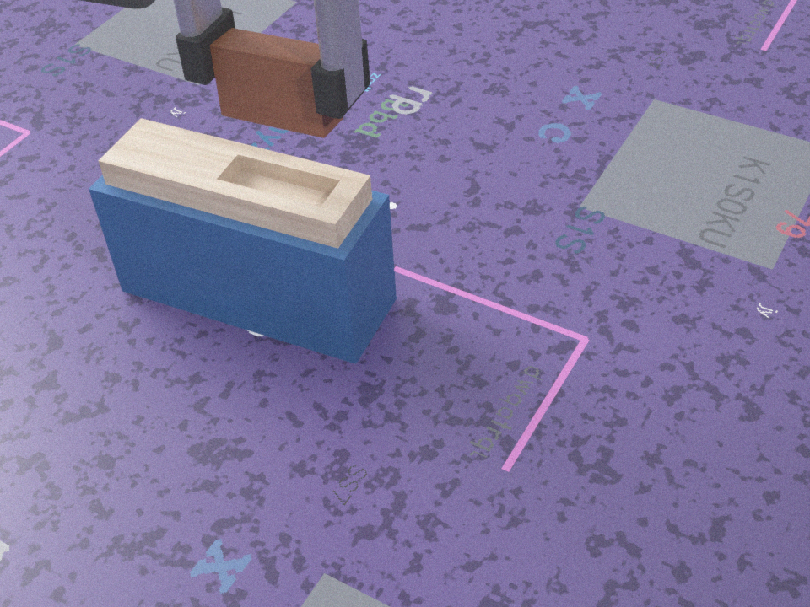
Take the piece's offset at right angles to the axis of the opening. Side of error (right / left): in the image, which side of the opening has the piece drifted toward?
Right

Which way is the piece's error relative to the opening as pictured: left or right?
Right

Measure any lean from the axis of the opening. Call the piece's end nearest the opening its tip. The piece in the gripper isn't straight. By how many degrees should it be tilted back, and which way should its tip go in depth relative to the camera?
6°, tip away from the camera

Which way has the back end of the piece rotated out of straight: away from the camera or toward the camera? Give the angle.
Away from the camera, 6°

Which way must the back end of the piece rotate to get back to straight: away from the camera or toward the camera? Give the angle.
Toward the camera, 6°

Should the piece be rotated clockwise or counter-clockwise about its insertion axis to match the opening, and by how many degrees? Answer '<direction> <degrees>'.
counter-clockwise 2

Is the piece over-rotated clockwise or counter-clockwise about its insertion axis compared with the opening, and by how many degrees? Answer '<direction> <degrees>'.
clockwise 2
